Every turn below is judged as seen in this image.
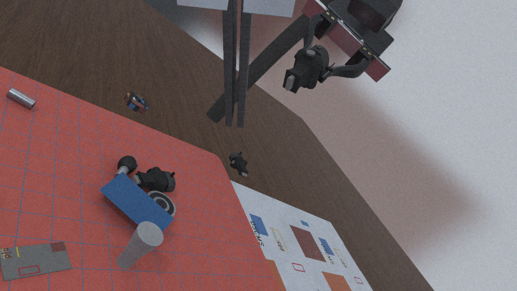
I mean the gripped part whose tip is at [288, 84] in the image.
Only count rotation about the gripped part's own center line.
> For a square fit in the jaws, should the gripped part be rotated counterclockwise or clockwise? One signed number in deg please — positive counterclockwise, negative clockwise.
-21
